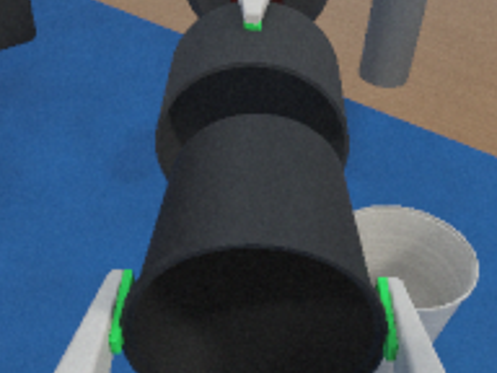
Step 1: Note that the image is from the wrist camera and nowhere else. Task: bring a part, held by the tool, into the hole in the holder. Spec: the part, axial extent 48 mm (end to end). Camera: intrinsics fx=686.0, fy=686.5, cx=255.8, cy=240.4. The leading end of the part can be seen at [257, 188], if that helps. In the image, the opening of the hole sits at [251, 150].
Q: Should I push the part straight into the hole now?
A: Yes. It's lined up and straight, so push it straight in.
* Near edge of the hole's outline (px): [254, 66]
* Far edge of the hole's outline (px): [249, 220]
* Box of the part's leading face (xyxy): [170, 114, 344, 251]
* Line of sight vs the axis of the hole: 35°
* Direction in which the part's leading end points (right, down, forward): [0.02, -0.67, 0.74]
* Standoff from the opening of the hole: 19 mm
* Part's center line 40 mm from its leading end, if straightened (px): [254, 310]
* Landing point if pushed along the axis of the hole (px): [258, 144]
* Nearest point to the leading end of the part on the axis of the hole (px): [250, 195]
